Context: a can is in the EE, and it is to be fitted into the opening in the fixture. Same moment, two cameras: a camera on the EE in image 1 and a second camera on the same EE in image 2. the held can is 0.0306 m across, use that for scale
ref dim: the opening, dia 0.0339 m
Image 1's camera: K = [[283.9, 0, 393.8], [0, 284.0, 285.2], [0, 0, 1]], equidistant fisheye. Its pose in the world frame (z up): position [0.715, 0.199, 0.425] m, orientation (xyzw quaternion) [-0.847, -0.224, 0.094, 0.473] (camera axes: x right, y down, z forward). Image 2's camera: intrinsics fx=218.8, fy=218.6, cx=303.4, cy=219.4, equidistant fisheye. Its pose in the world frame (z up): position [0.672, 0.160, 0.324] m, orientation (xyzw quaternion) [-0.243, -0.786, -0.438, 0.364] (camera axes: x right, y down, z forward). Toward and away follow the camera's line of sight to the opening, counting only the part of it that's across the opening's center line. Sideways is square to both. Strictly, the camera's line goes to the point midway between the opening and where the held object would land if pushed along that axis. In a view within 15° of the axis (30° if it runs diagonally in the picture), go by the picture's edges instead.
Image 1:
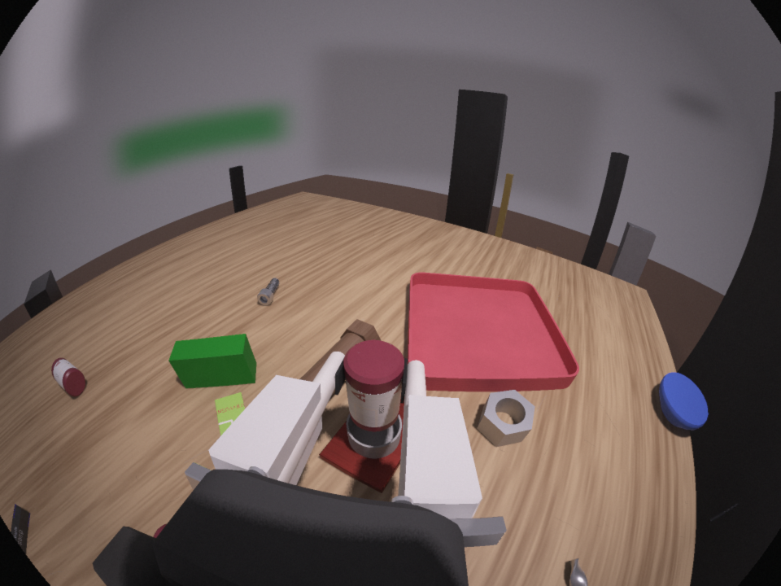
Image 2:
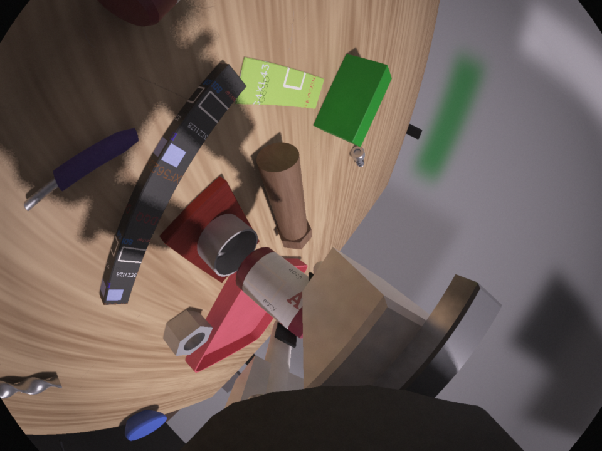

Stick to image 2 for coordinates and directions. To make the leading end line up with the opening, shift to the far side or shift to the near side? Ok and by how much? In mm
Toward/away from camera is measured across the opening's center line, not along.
Near side, 1 mm
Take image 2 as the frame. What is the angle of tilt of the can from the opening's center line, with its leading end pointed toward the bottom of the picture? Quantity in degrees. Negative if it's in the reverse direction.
0
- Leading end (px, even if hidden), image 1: (374, 412)
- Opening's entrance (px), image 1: (374, 423)
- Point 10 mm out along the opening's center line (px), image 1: (374, 415)
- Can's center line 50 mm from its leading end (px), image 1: (373, 359)
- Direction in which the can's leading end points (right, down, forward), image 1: [-0.05, 0.84, 0.53]
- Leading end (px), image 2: (252, 265)
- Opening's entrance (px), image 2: (237, 253)
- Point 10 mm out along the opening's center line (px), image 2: (248, 263)
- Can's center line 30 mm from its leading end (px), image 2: (290, 296)
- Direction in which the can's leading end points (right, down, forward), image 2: [-0.79, -0.51, 0.35]
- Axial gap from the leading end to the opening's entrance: 13 mm
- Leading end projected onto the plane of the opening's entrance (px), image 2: (238, 253)
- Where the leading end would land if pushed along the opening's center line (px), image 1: (374, 422)
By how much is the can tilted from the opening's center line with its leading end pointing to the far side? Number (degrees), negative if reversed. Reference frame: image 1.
0
